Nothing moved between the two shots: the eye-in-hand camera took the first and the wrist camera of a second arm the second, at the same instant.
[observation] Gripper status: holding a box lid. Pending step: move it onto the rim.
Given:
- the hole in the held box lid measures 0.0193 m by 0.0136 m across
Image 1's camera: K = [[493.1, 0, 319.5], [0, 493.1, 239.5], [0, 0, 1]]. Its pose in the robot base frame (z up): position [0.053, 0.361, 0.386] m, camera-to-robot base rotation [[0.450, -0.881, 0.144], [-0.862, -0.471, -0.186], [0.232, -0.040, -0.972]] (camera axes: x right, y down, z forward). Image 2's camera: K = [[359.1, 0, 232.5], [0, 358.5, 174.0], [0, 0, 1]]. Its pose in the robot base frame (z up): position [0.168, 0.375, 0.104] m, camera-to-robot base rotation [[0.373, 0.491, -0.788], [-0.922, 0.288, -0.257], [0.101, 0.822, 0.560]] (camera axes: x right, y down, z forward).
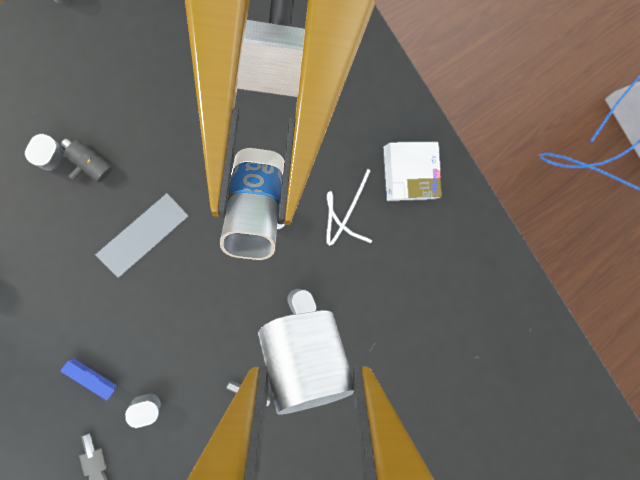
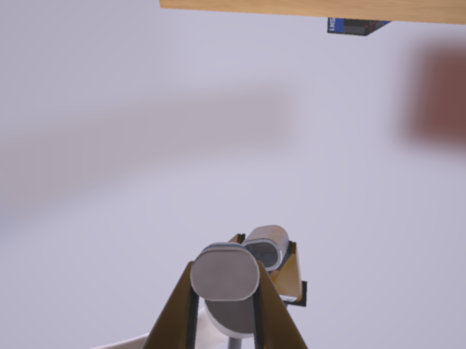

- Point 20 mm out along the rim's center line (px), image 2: (225, 253)
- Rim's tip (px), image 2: (225, 257)
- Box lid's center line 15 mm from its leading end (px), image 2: (265, 245)
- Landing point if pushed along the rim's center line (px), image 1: (299, 247)
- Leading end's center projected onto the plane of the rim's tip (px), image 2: (266, 263)
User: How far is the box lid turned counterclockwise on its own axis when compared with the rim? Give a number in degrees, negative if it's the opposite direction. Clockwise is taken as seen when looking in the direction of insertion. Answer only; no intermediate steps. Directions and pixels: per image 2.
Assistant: -12
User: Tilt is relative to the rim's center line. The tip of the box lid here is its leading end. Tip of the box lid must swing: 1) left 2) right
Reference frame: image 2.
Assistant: 2
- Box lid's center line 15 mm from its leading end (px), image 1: (309, 372)
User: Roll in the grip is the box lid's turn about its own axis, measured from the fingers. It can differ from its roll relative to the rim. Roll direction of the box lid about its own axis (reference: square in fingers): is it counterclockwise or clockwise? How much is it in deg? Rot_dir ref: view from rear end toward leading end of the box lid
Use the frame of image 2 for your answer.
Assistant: 23 degrees clockwise
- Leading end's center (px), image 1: (295, 322)
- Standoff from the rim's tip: 31.0 mm
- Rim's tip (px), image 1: (247, 245)
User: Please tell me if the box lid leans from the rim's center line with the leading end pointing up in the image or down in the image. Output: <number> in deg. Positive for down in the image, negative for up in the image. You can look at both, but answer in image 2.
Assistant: 16
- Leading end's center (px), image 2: (259, 255)
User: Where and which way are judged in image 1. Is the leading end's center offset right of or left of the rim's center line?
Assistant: Right
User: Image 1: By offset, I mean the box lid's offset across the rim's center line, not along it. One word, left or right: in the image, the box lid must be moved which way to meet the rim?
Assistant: left
